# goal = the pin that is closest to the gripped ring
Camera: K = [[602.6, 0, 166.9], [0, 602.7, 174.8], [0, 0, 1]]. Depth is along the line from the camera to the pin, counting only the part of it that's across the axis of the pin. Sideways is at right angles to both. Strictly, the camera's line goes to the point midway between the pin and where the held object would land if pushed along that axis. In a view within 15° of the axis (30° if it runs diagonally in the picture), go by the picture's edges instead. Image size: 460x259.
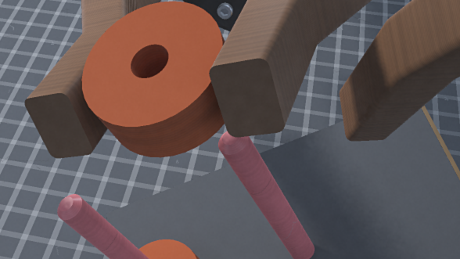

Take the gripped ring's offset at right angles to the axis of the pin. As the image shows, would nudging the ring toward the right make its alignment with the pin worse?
No

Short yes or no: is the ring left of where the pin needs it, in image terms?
Yes

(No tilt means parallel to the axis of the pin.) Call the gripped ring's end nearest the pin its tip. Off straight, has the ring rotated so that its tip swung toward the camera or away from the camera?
Away from the camera

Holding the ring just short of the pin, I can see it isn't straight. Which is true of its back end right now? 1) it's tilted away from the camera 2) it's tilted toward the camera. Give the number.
2

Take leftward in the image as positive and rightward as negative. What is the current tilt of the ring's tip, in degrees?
2°

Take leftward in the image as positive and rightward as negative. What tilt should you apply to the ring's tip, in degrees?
-2°
